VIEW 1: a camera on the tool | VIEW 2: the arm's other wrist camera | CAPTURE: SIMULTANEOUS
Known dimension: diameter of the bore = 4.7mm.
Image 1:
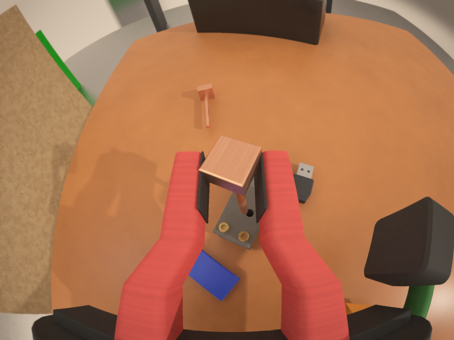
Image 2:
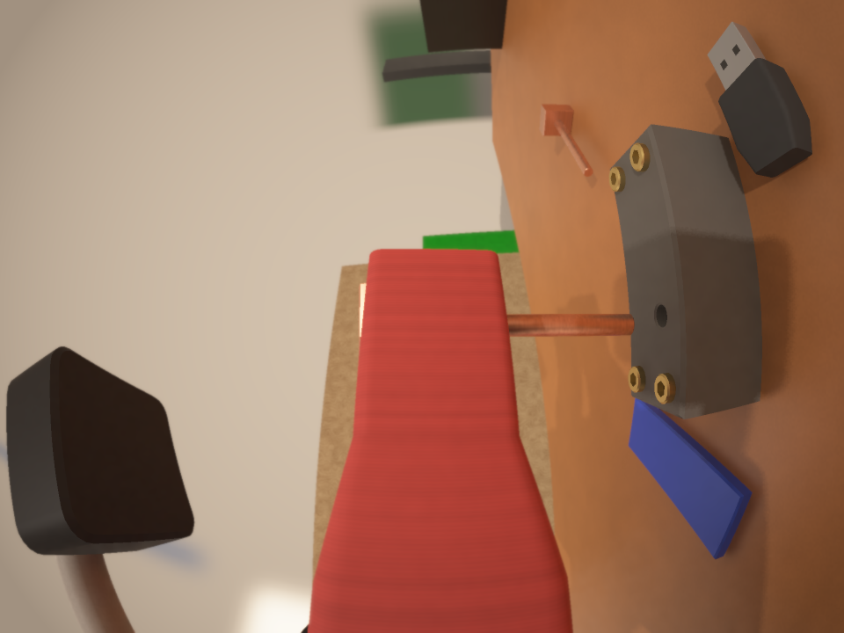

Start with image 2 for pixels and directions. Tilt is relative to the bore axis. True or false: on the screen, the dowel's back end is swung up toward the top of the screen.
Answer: True

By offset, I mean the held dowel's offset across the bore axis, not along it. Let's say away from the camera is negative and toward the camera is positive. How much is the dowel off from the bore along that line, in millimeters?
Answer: -2.7 mm

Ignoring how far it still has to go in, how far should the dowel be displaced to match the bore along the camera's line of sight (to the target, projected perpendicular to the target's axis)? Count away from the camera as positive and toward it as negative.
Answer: -2.7 mm
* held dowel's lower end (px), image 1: (244, 210)
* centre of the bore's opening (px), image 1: (249, 212)
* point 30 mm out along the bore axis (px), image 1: (246, 197)
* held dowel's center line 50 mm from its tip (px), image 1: (232, 165)
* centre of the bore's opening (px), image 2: (660, 316)
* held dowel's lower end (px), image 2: (630, 324)
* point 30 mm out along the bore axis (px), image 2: (524, 325)
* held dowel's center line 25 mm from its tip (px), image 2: (516, 325)
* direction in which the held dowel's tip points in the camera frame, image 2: [0.99, 0.00, -0.14]
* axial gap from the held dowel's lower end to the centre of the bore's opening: 6.1 mm
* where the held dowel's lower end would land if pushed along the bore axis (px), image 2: (654, 322)
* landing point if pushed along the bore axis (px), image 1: (244, 213)

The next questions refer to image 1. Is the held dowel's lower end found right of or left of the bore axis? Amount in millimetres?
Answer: left, 3.0 mm

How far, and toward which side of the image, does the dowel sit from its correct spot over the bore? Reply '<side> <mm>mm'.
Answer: left 3.0mm

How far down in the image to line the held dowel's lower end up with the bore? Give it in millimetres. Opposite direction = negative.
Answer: 0.0

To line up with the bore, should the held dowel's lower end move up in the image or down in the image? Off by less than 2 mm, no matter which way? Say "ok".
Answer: ok
